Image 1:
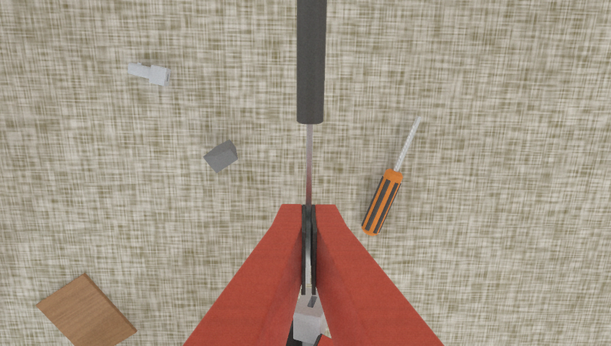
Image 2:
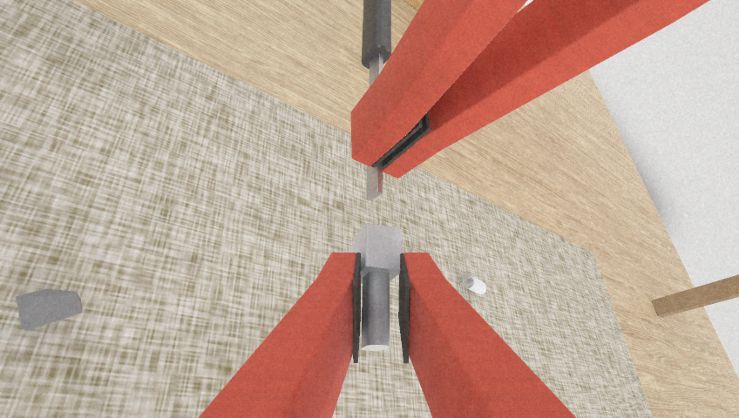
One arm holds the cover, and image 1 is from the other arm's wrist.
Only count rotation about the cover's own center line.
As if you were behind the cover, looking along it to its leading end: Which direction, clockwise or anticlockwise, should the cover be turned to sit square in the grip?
Anticlockwise

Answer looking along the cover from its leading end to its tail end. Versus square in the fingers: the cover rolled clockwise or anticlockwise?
Anticlockwise

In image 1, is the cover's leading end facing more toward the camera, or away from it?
Toward

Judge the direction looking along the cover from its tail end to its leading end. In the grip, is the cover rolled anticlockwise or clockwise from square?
Clockwise
